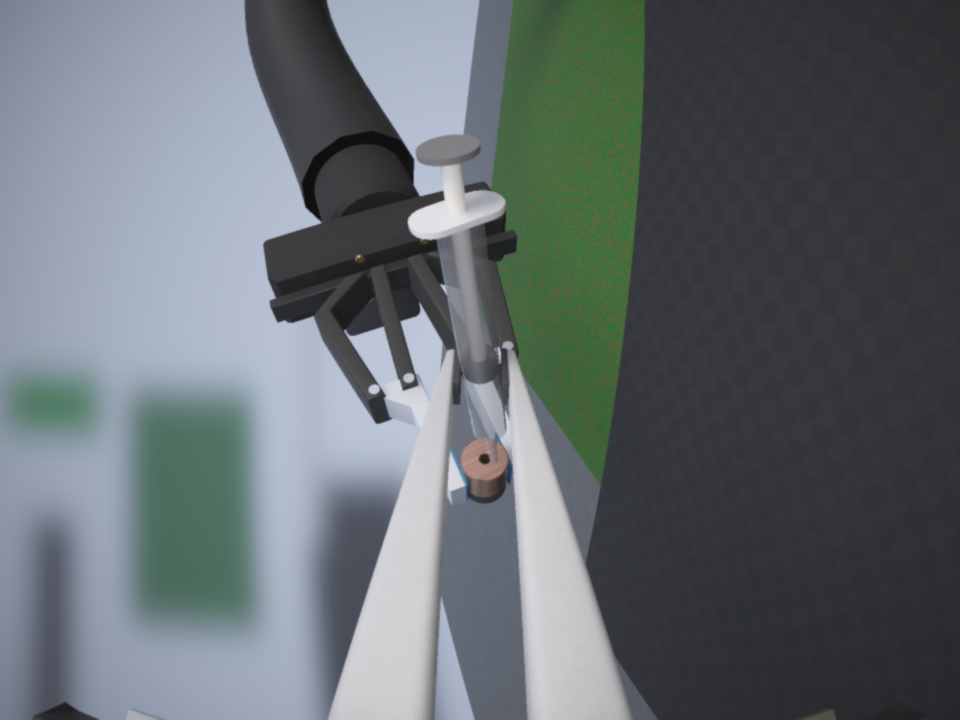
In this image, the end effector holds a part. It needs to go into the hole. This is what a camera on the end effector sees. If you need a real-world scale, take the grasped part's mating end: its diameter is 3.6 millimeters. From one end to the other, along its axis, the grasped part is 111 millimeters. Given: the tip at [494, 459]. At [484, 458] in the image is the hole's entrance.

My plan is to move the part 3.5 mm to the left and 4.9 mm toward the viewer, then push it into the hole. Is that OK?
Not yet. That move goes the wrong way. Tilt the part's rear end 6° to the right and 7° toward the viewer, pivoting on its tip. Shift the part 3.5 mm to the left and 4.9 mm away from the viewer. Then slide it straight in.
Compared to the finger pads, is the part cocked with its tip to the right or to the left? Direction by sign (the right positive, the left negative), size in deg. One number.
6
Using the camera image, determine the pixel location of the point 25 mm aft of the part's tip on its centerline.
[487, 416]
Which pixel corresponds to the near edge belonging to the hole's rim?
[484, 464]
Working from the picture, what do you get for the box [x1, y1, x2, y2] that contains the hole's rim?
[478, 453, 490, 464]
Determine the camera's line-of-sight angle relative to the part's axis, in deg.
33
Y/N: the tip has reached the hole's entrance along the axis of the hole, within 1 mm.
no
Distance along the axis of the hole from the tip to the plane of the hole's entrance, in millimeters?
9.8 mm
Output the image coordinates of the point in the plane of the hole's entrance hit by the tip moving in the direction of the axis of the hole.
[493, 471]
